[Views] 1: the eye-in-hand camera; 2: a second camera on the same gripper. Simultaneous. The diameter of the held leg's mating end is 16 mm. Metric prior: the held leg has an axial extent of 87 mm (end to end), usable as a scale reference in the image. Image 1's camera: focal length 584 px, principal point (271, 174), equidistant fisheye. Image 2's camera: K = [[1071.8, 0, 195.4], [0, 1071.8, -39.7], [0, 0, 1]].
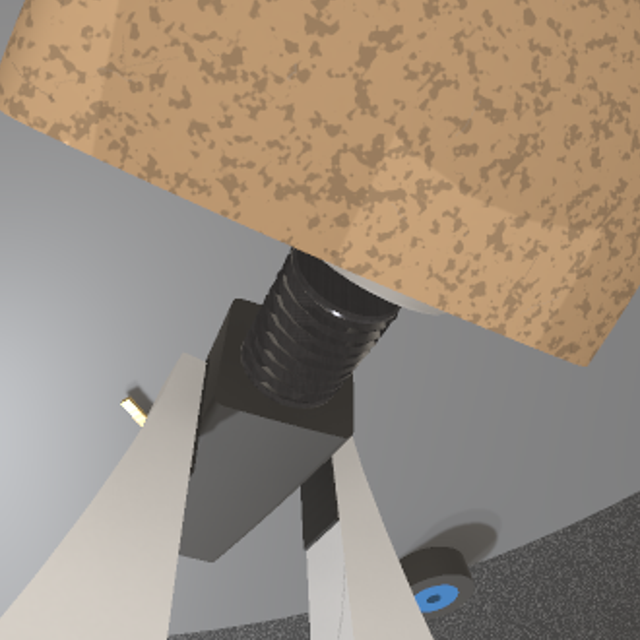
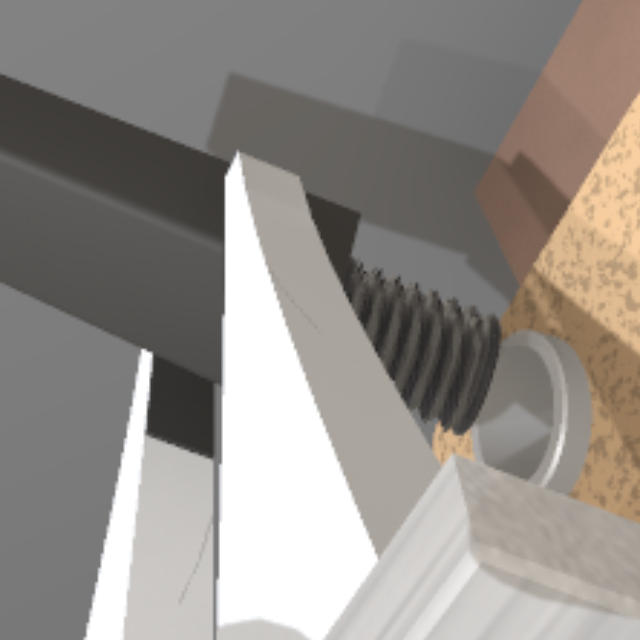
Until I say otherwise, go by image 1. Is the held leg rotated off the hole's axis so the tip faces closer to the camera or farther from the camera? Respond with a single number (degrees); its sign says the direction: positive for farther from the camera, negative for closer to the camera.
-20
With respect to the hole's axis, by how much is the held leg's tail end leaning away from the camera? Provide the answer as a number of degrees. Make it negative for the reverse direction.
+20
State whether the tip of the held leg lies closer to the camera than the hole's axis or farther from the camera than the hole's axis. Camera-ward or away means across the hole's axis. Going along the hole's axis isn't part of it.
Farther
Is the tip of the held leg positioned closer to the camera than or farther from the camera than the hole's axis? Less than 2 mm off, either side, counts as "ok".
Farther
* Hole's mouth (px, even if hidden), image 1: (375, 264)
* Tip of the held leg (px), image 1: (351, 270)
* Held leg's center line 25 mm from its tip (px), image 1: (279, 381)
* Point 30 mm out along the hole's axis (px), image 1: (261, 449)
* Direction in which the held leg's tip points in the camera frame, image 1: [0.35, -0.77, -0.53]
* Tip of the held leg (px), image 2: (479, 376)
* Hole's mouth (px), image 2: (514, 414)
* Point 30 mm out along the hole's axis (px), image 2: (291, 353)
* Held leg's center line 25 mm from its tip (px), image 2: (294, 297)
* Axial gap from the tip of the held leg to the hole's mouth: 0.003 m
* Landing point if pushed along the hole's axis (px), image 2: (503, 382)
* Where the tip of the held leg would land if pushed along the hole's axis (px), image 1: (364, 247)
